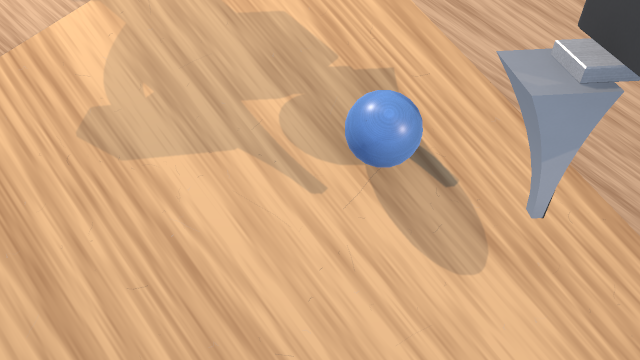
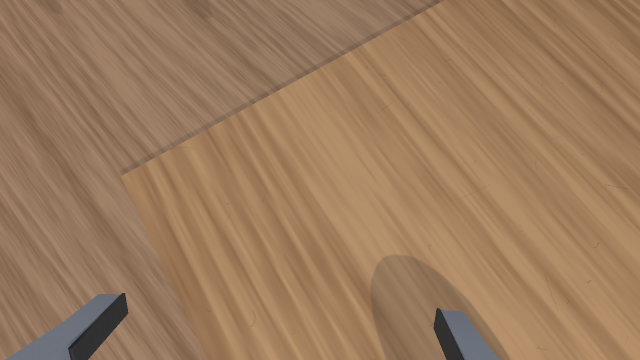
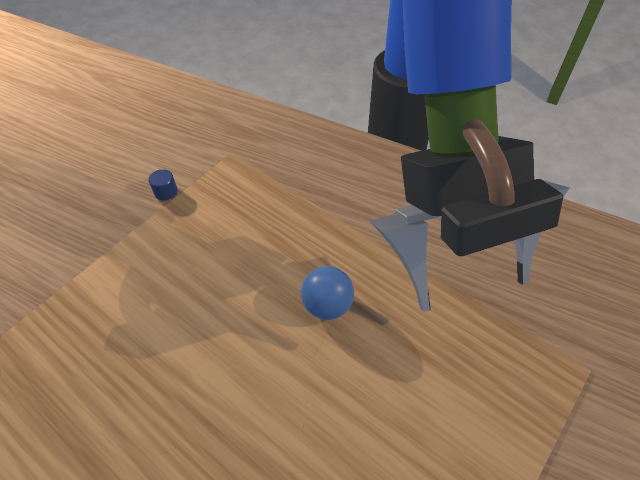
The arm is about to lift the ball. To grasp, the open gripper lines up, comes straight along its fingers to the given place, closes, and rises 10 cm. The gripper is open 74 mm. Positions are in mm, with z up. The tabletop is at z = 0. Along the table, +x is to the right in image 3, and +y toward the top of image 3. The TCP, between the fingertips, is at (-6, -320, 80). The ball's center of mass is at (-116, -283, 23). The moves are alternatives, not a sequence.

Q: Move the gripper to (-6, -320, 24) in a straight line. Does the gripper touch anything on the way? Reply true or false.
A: false

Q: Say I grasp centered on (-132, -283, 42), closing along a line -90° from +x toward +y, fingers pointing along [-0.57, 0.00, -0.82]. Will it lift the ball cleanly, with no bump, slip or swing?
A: No.

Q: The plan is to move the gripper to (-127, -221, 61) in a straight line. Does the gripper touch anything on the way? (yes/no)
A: no

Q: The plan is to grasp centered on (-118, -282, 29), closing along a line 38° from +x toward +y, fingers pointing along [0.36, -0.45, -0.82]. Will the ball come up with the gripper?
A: Yes
